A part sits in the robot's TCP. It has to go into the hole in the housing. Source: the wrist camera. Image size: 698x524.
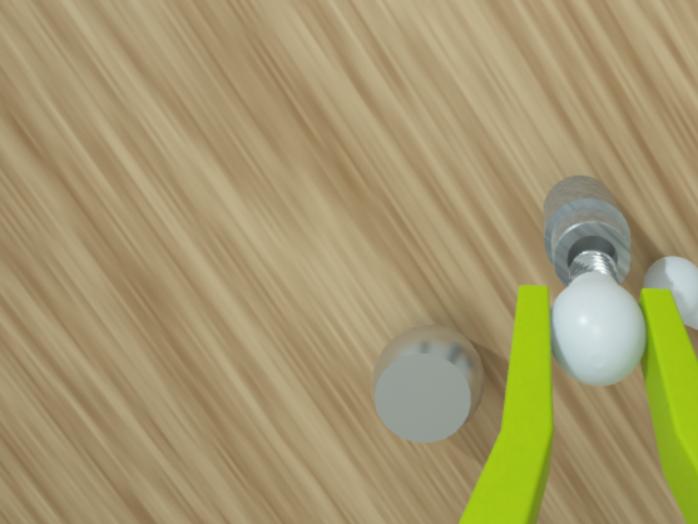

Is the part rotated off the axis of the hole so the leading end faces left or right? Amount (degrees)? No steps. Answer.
right, 5°

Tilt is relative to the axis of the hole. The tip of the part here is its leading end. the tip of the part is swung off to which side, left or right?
right

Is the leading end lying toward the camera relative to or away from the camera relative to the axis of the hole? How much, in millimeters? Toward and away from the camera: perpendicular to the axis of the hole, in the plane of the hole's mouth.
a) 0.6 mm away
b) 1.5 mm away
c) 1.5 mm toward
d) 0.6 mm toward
b

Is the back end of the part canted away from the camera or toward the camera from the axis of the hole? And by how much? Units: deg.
0°

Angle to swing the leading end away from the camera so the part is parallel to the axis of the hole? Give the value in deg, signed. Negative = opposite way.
0

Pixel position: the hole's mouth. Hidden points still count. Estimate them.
[592, 259]

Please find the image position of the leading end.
[593, 272]

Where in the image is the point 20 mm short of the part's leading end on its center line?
[595, 317]

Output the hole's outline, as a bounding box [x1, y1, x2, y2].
[567, 235, 617, 283]

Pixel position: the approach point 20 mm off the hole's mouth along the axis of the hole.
[602, 298]

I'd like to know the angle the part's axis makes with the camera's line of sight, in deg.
26°

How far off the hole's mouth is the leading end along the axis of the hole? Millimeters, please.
3.5 mm

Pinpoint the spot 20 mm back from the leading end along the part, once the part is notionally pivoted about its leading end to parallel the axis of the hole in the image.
[604, 314]

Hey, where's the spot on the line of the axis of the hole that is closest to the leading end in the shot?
[593, 265]

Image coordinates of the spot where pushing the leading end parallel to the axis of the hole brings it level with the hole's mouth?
[592, 266]
